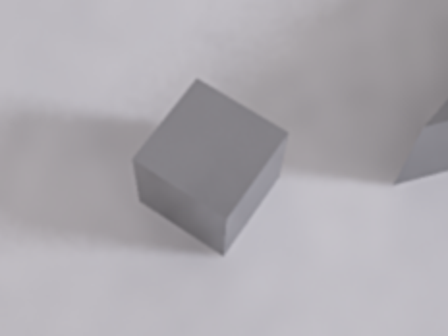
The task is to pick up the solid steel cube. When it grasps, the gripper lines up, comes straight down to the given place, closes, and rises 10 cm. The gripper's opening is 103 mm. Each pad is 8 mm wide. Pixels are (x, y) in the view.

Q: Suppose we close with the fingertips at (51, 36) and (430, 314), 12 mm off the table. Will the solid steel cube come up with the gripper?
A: Yes
